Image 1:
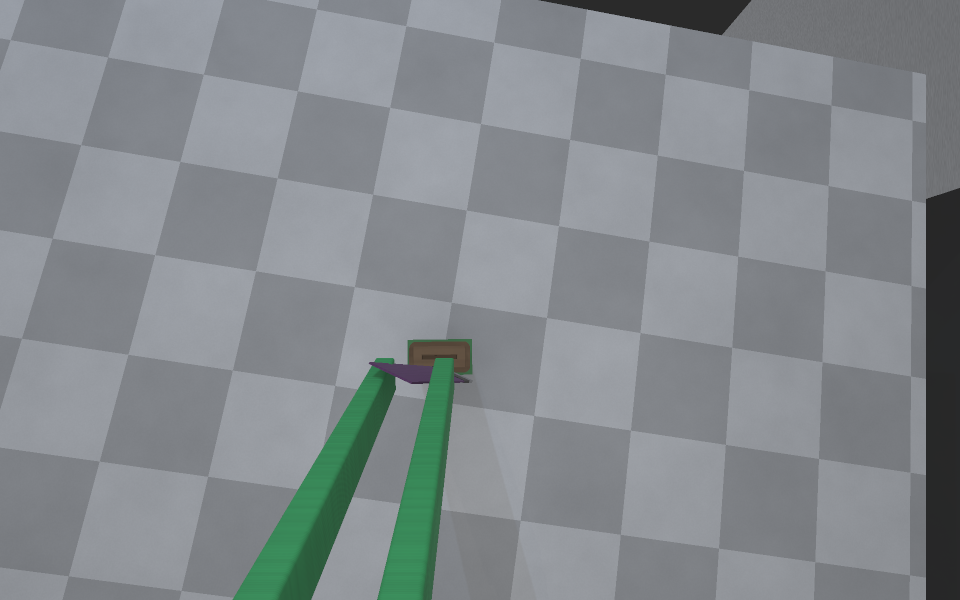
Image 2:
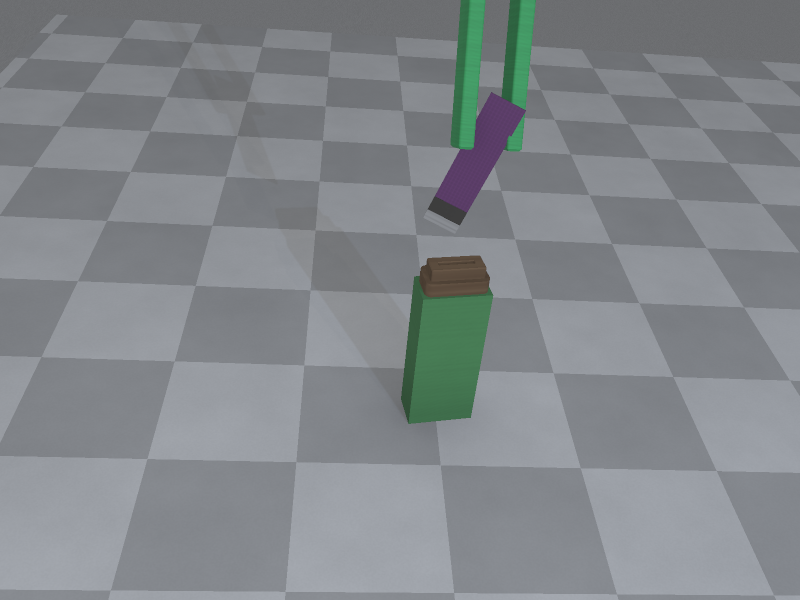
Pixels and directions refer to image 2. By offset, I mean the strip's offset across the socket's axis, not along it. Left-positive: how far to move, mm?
-8.6 mm

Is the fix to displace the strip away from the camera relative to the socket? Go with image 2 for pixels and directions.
No

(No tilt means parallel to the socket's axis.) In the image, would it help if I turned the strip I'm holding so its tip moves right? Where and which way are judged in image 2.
Yes

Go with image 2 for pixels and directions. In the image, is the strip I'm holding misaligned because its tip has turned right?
No

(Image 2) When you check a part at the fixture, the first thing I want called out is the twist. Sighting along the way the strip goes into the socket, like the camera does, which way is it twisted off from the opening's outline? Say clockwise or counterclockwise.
clockwise

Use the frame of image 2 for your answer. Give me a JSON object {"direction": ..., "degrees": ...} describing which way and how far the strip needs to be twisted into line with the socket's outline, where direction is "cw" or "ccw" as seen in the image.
{"direction": "ccw", "degrees": 23}

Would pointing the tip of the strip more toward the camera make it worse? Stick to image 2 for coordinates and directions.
Yes

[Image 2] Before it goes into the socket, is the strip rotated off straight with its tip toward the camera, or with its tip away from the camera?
It's rotated with its tip toward the camera.

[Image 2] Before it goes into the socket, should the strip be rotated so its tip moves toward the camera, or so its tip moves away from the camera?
It should be rotated so its tip moves away from the camera.

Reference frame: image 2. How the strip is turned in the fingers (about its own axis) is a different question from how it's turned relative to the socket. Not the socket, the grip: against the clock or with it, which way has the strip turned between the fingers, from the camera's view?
with

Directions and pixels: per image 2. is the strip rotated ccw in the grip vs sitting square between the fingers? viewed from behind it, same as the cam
no

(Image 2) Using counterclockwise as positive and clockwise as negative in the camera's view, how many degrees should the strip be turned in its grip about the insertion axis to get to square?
+23°
